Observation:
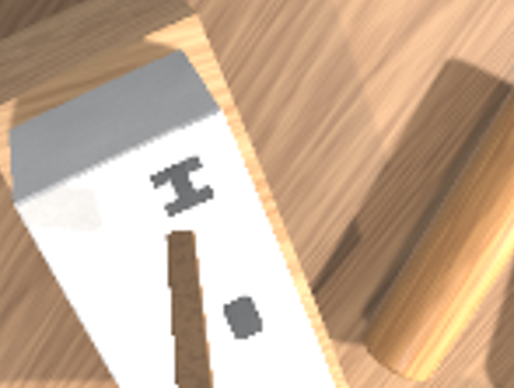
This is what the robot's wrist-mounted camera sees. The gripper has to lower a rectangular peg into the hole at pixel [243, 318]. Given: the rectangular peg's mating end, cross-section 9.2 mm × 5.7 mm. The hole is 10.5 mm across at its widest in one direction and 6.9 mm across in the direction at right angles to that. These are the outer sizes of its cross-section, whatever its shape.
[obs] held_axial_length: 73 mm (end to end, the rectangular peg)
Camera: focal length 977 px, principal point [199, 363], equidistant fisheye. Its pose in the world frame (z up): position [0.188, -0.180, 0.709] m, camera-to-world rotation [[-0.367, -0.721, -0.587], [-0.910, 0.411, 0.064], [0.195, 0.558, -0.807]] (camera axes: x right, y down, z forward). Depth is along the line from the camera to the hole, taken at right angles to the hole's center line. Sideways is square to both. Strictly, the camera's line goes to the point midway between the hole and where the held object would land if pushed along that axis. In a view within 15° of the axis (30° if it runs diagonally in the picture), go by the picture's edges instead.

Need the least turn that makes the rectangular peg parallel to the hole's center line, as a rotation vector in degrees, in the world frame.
[8, 0, 0]
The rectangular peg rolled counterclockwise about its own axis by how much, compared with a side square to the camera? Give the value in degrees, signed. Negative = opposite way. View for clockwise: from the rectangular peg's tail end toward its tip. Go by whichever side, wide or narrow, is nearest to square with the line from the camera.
2
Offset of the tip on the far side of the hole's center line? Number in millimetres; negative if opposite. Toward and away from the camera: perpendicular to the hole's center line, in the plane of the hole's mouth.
-27
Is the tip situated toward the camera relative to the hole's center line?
yes
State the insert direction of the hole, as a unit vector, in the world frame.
[0.00, 0.00, -1.00]
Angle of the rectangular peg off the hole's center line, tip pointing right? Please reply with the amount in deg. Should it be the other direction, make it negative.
8
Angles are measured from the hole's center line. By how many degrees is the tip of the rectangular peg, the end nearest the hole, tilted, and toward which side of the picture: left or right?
8° to the right
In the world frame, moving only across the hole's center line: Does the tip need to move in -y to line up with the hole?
yes
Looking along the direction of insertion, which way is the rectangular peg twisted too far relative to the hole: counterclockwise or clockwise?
clockwise
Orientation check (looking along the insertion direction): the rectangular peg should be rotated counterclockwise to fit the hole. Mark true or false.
True
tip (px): [182, 251]
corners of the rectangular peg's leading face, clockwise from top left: [164, 232], [194, 228], [200, 270], [170, 273]
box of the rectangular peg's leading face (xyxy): [164, 228, 200, 273]
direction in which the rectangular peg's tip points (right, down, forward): [-0.06, -0.61, 0.79]
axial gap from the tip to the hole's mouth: 11 mm
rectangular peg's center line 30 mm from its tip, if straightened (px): [216, 337]
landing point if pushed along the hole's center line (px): [172, 226]
